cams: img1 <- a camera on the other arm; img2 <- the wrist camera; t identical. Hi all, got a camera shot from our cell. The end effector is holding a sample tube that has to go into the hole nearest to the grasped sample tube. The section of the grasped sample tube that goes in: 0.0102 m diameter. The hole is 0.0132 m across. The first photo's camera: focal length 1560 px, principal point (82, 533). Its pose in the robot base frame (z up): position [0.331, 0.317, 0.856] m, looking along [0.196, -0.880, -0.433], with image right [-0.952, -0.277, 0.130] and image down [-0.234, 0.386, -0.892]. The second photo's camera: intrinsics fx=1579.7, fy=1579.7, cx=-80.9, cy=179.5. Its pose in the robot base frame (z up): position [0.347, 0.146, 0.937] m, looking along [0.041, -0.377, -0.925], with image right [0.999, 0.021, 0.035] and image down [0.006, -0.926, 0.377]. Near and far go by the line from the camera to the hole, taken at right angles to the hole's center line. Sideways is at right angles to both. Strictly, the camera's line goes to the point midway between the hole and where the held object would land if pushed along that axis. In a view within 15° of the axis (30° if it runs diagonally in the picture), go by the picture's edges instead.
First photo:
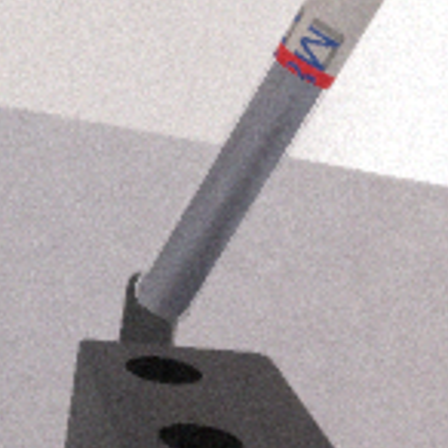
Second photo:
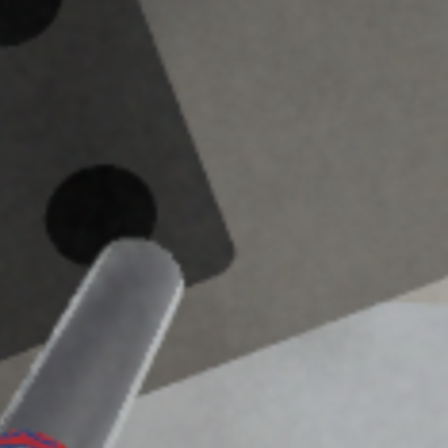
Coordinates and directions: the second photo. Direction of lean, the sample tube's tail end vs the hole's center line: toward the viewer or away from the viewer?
toward
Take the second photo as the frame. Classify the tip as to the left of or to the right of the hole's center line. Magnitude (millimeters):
1.8 mm right
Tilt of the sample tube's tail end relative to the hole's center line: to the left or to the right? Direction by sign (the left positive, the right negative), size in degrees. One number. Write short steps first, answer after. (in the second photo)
Tip at (139, 277)
30 mm back along its center line: (72, 404)
If it were straight, that would be at (191, 415)
The difference has a component of 108.6 px to the left
At about 10.59 px/mm, that's 108.6 / 10.59 = 10.3 mm
Its tail end leans asin(10.3 / 30) = 20° that way, so its tip points to the right
=> +20
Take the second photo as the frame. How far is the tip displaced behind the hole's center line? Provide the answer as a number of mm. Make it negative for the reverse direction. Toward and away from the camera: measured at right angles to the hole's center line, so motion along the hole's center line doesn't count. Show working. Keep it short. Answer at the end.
The second photo: tip at (139, 277), hole at (100, 216)
The first photo: tip at (158, 305), hole at (163, 370)
Let g be the gap along the axis, d the offset away from the second photo's camera, and s the offset to the right in the second photo
s ≈ 1.8 mm
In the second photo it looks 7.8 mm out along the axis: 0.42 g + 0.91 d - 0.01 s = 7.8
In the first photo it looks 10.4 mm out along the axis: 0.94 g + 0.32 d - 0.07 s = 10.4
Solving: g = 9.8 mm, d = 4.1 mm
=> +4.1
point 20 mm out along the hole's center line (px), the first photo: (182, 254)
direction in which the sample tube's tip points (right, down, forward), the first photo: [-0.47, 0.74, 0.47]
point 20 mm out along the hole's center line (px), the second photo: (127, 292)
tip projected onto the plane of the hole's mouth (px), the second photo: (125, 240)
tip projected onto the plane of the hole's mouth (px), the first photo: (149, 360)
